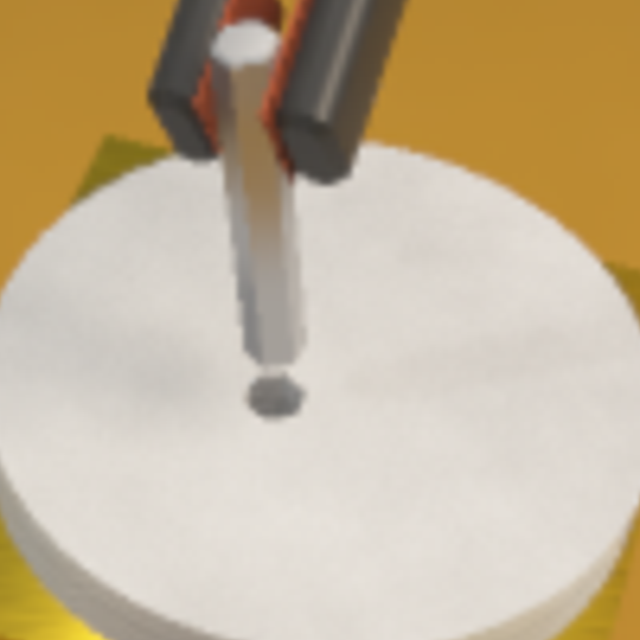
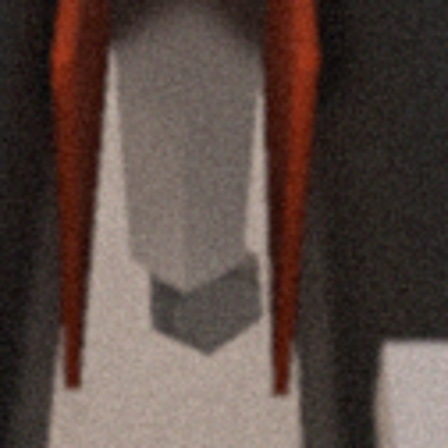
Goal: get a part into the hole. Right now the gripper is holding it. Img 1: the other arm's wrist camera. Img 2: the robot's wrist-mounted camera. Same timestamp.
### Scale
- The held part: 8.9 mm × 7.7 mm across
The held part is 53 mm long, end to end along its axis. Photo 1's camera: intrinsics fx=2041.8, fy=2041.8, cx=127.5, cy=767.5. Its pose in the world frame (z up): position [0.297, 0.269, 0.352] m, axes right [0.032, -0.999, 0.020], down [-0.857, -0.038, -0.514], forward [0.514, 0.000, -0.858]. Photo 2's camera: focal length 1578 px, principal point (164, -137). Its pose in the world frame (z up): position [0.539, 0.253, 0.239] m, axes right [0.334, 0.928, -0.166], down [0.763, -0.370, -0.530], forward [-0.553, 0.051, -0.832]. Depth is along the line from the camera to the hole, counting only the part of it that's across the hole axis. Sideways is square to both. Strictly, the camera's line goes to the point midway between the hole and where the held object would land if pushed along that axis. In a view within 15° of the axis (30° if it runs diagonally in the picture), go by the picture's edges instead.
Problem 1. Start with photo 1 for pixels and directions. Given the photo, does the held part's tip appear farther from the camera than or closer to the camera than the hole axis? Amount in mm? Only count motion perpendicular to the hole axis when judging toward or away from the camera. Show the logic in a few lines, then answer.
Photo 1: leading end at (276, 350), hole at (274, 396)
Photo 2: leading end at (187, 232), hole at (204, 291)
Let g be the gap along the axis, d the offset away from photo 1's camera, and s the offset to the right in photo 1
s ≈ -0.5 mm
In photo 1 it looks 6.4 mm out along the axis: 0.66 g + 0.75 d = 6.4
In photo 2 it looks 4.1 mm out along the axis: 0.33 g - 0.93 d + 0.16 s = 4.1
Solving: g = 10.6 mm, d = -0.8 mm
So: closer, 0.8 mm

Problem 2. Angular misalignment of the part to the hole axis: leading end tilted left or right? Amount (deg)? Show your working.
Leading end at (276, 350)
50 mm back along its center line: (246, 58)
If it were straight, that would be at (309, 66)
The difference has a component of 64.1 px left
At about 8.21 px/mm, that's 64.1 / 8.21 = 7.8 mm
Its back end leans asin(7.8 / 50) = 9° that way, so its leading end points right
So: right, 9°

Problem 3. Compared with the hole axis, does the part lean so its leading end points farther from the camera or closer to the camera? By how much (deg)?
closer, 1°

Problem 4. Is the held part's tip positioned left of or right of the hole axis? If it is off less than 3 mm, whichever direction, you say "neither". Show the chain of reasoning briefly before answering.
Leading end at (276, 350), hole at (274, 396)
Gap along the axis ≈ 10.6 mm
Pushed straight in, it lands at (270, 399)
Its miss has a component of 3.6 px left
Scale that way ≈ 6.81 px/mm
Offset = 3.6 / 6.81 = 0.5 mm
So: neither

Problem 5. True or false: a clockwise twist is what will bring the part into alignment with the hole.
False

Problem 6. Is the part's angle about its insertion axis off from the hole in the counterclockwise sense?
No.
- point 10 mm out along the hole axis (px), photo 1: (279, 349)
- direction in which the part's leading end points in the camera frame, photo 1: [0.13, 0.54, 0.83]
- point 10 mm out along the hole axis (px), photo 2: (184, 247)
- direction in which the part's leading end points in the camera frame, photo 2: [0.01, 0.55, 0.83]
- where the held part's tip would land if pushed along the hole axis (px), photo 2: (208, 279)
